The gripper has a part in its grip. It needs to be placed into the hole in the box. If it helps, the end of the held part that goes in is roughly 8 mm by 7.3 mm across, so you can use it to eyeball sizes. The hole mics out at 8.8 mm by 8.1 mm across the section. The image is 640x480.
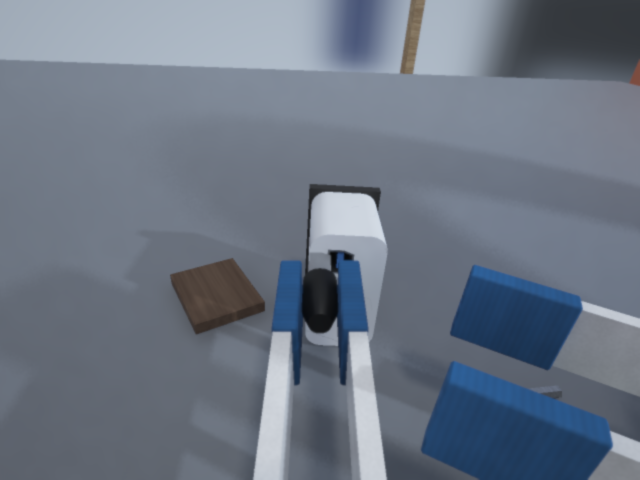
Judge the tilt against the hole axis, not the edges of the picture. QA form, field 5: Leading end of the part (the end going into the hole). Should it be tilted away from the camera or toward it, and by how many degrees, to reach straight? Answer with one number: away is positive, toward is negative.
2°
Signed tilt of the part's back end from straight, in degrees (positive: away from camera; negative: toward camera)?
+2°
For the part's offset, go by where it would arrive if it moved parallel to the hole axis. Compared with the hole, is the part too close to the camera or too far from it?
Too close
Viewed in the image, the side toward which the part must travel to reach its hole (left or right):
Right
